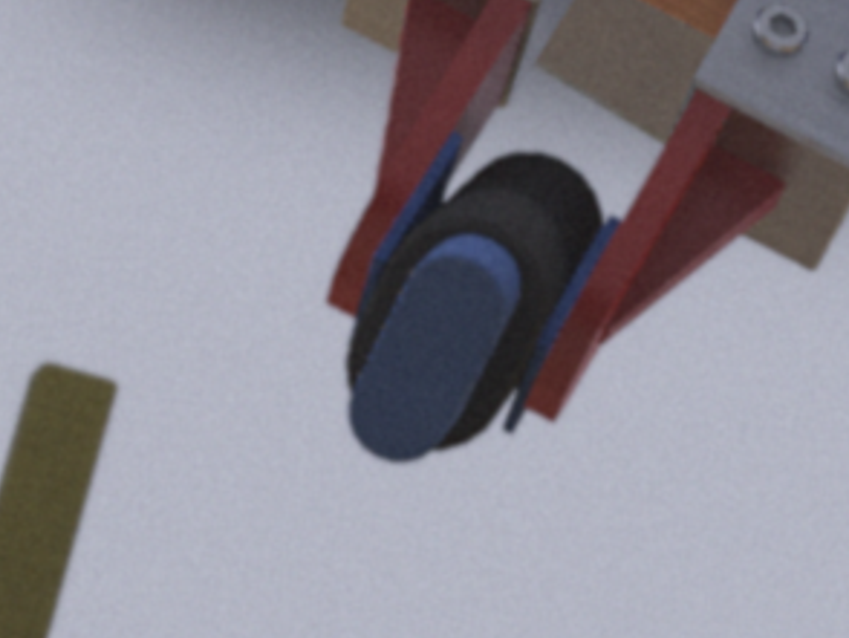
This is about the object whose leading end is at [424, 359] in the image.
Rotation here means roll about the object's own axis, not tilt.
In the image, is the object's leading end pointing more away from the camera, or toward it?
Toward
